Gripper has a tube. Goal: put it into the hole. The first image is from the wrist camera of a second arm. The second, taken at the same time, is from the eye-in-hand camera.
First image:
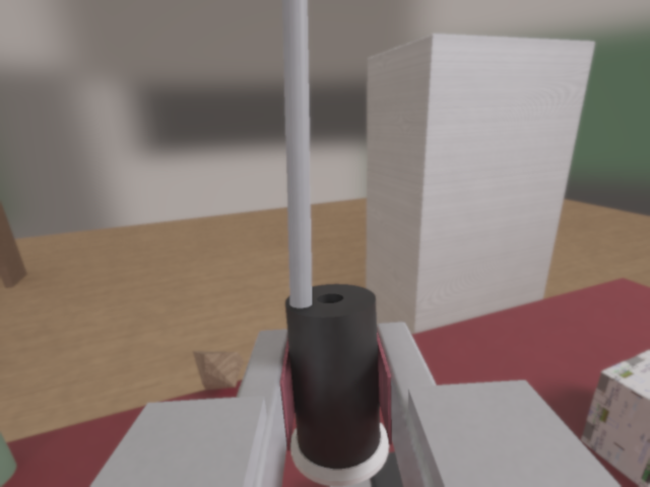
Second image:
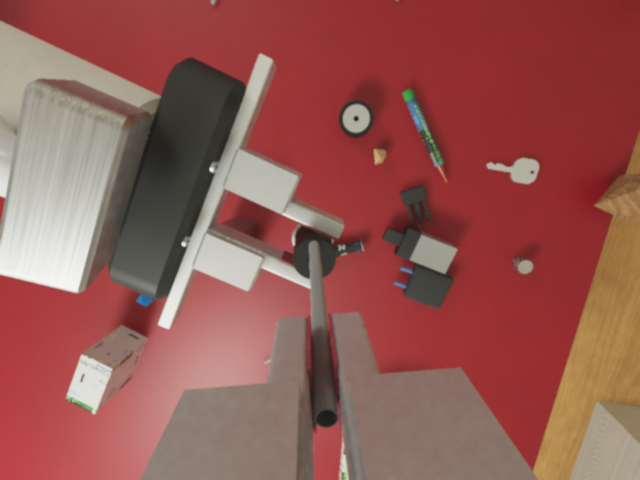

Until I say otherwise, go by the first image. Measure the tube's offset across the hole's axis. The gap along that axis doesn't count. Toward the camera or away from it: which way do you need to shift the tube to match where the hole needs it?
Away

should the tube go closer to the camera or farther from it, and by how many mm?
farther from the camera, 2.4 mm

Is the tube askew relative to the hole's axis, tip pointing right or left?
Left

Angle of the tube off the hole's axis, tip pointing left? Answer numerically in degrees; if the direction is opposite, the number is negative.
3

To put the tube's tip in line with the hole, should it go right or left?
Right

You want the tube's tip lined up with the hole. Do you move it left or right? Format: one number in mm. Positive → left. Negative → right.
-5.7

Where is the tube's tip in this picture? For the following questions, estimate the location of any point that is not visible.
[300, 303]

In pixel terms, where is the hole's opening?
[330, 298]

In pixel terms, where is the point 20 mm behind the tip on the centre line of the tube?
[298, 197]

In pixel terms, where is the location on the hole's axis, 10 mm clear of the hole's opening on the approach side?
[327, 249]

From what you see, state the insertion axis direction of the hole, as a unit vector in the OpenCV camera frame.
[0.06, 0.98, 0.20]

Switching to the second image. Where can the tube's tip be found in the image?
[314, 245]

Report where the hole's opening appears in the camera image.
[314, 259]

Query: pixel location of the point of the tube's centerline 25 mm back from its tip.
[315, 270]

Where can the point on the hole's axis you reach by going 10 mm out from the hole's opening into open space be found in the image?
[314, 268]

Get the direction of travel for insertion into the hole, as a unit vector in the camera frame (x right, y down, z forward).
[-0.04, -0.27, 0.96]

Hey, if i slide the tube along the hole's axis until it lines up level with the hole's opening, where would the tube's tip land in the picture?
[314, 245]

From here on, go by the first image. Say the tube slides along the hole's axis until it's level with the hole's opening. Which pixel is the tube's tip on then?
[301, 305]
